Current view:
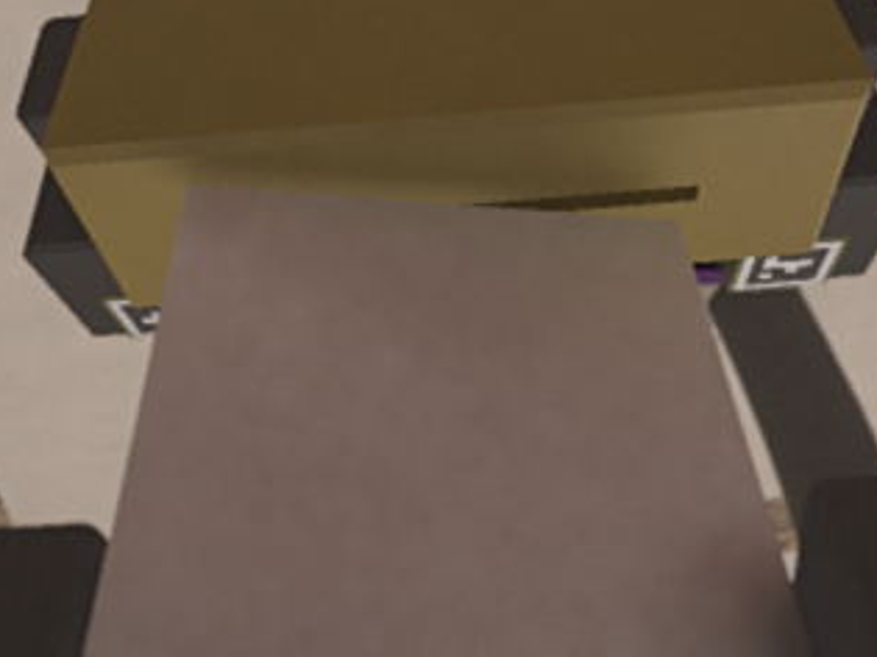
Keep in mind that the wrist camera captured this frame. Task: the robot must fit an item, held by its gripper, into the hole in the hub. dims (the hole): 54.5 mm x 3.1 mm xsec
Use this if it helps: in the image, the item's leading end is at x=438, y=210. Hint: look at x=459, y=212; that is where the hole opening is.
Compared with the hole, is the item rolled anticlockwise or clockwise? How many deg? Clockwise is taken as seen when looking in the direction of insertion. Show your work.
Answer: Across its leading end, its midline runs from x=187, y=191 to x=674, y=227
Matched to the hole, that would run from x=194, y=231 to x=686, y=188
So it's rolled about 14° clockwise
Final answer: clockwise, 14 degrees
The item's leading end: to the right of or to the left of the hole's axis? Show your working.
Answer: Leading end at x=438, y=210, hole at x=459, y=212
Gap along the axis ≈ 2.5 mm
Pushed straight in, it lands at x=437, y=191
Its miss has a component of 20.3 px to the left
Scale that way ≈ 8.84 px/mm
Offset = 20.3 / 8.84 = 2.3 mm
Final answer: left
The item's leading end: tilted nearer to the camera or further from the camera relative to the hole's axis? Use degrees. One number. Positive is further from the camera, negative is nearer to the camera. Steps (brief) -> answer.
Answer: If it were straight, the item would be seen about 56° from end-on
It's seen about 50° from end-on
Its back end leans 56 - 50 = 6° nearer to the camera, so its leading end points further from the camera
Final answer: 6
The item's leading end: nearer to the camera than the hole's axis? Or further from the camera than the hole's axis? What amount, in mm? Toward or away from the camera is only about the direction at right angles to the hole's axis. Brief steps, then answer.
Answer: Leading end at x=438, y=210, hole at x=459, y=212
Gap along the axis ≈ 2.5 mm
Pushed straight in, it lands at x=437, y=191
Its miss has a component of 23.2 px nearer to the camera
Scale that way ≈ 5.16 px/mm
Offset = 23.2 / 5.16 = 4.5 mm
Final answer: nearer, 4.5 mm
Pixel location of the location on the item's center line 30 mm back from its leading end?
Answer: x=455, y=493
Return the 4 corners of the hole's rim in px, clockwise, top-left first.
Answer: x=221, y=224, x=699, y=185, x=696, y=200, x=227, y=239
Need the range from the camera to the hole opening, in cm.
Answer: 11.0 cm
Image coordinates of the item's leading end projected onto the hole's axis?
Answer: x=461, y=231
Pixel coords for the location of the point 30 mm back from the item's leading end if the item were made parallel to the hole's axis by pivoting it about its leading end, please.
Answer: x=455, y=506
